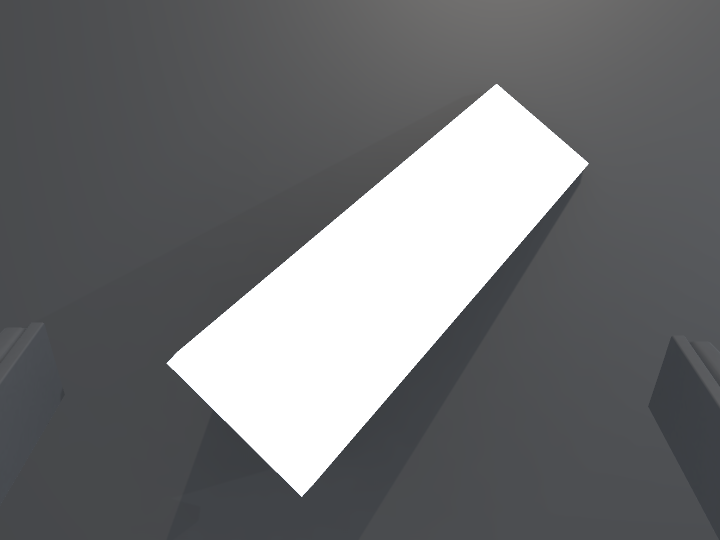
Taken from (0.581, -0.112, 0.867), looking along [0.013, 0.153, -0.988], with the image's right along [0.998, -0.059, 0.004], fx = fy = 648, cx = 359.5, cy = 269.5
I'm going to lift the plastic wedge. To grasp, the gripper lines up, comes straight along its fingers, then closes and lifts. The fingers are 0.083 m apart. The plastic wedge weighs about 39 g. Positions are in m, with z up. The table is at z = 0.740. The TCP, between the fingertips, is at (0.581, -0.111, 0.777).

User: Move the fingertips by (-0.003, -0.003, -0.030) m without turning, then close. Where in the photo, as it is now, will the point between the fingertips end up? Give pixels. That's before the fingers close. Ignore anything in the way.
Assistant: (339, 383)

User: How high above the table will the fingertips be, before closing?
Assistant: 0.007 m

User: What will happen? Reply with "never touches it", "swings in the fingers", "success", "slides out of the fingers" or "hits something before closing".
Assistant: success

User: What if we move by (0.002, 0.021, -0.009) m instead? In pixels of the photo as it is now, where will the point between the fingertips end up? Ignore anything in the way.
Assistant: (363, 230)

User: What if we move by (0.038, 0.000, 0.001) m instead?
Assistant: (635, 348)

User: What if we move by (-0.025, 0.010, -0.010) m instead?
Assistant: (192, 307)
